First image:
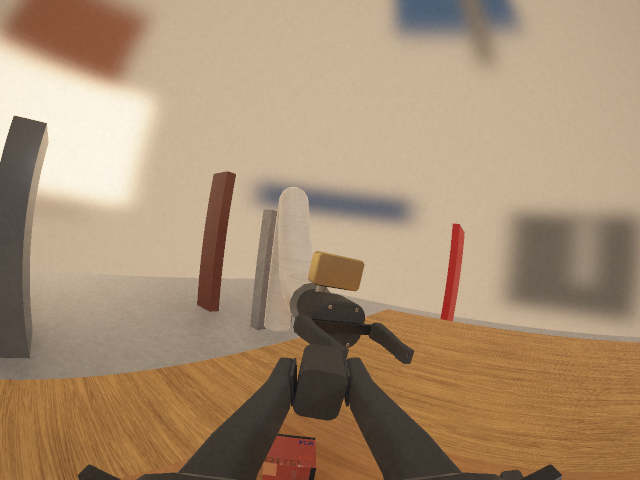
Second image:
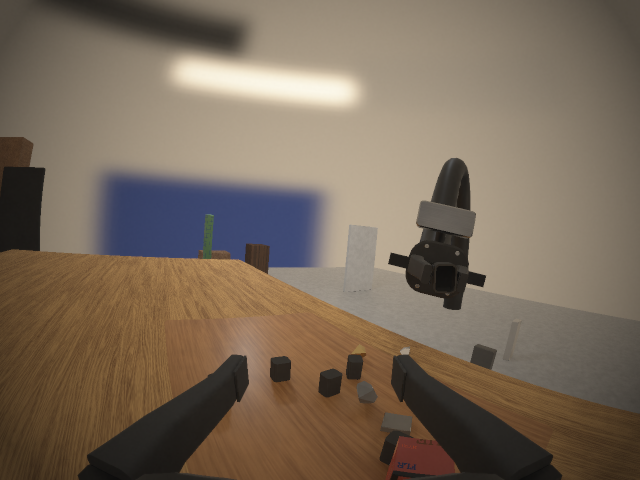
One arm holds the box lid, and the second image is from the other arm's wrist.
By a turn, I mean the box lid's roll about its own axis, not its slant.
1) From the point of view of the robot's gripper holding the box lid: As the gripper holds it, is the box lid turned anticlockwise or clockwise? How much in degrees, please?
Clockwise, 12 degrees

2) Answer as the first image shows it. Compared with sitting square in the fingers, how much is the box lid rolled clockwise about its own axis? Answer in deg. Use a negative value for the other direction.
12

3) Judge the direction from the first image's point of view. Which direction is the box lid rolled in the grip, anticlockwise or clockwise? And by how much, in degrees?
Clockwise, 12 degrees

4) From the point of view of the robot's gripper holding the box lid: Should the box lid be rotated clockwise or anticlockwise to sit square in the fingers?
Anticlockwise
